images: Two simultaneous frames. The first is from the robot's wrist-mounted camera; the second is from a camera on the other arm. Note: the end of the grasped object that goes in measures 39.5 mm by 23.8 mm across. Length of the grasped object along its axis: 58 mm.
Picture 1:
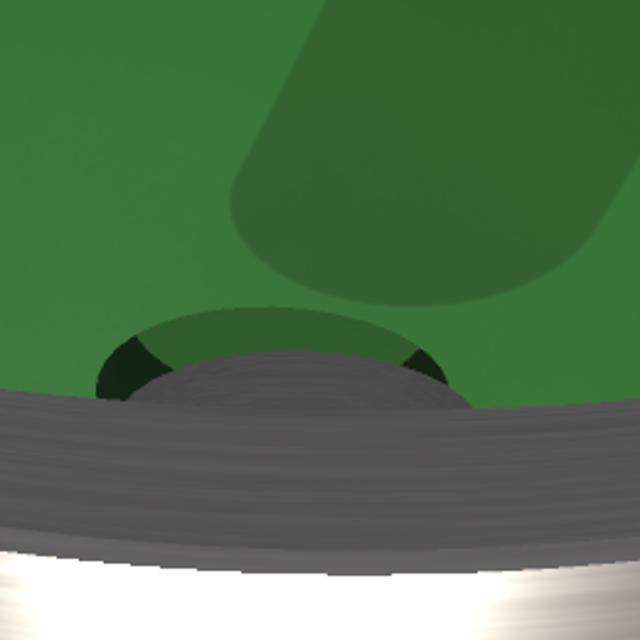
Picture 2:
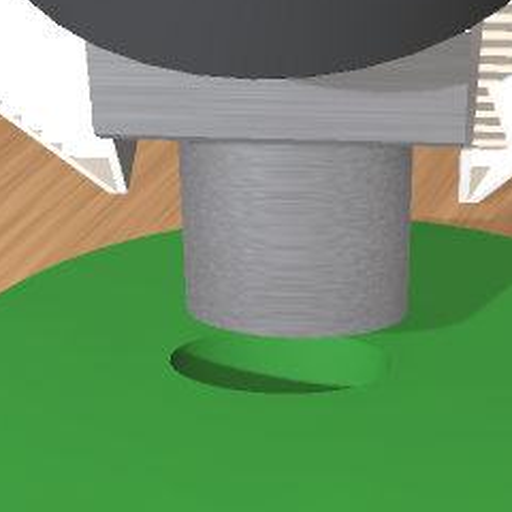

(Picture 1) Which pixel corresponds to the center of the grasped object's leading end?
[298, 446]

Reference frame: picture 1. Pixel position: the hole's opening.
[272, 401]

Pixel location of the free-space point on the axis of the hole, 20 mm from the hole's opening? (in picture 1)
[264, 494]

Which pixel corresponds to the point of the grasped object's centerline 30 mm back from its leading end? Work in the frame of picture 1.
[291, 621]

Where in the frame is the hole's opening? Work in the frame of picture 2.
[279, 360]

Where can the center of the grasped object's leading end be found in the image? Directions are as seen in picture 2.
[296, 307]

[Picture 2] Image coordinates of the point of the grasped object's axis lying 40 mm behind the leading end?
[294, 84]

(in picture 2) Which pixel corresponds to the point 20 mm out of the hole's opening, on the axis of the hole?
[278, 259]

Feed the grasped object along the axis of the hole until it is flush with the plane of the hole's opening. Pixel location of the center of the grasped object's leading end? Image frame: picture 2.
[296, 360]

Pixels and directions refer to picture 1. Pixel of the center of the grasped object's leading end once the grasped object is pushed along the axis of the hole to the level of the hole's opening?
[299, 400]

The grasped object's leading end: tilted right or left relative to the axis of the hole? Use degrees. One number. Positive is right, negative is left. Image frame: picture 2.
0

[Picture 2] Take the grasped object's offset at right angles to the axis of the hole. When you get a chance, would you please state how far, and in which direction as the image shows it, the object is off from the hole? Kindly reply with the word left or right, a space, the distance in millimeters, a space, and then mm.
right 3 mm

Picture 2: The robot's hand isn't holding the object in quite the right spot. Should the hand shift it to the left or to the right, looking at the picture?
It should shift it to the left.
